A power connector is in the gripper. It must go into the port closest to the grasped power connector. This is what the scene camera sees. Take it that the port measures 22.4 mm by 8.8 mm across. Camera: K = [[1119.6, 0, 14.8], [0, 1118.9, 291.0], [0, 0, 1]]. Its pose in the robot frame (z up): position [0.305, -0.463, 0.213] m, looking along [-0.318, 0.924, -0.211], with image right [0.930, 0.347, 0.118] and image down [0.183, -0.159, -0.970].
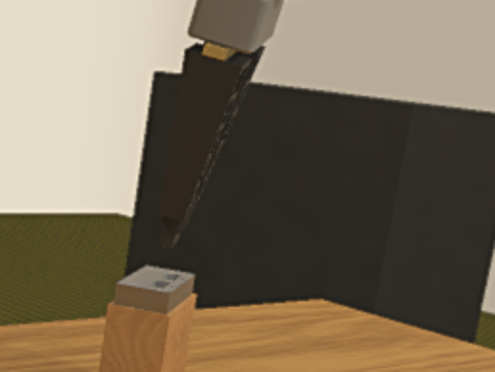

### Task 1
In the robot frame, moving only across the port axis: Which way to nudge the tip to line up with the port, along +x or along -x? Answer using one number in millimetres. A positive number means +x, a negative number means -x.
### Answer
-0.9
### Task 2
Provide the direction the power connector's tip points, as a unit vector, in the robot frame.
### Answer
[-0.21, 0.15, -0.97]
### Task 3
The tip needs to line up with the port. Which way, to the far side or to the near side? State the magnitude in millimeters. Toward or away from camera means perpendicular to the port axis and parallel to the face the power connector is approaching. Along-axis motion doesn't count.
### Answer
Can't tell exactly from this view: somewhere between 18.0 mm to the near side and 7.0 mm to the far side. I'd look again from closer, or from another side.
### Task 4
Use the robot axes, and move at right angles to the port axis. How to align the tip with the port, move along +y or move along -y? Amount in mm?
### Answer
Can't tell exactly from this view: probably between 8.0 mm -y and 9.0 mm +y. I'd look again from closer, or from another side.
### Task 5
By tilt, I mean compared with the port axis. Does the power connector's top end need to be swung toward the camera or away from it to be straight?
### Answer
The top end needs to be swung away from the camera.
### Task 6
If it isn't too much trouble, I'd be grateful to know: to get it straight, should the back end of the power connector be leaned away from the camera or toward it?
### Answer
Away
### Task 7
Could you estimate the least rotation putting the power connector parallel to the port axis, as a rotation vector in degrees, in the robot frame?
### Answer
[-9, -12, 0]
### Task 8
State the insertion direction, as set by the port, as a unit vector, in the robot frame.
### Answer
[0.00, 0.00, -1.00]
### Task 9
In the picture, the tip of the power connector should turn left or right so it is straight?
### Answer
right
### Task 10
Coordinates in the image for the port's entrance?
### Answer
(160,284)
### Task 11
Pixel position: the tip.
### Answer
(167,242)
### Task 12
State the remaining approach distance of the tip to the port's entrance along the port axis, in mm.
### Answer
25.7 mm
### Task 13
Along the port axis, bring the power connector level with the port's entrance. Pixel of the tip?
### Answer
(161,284)
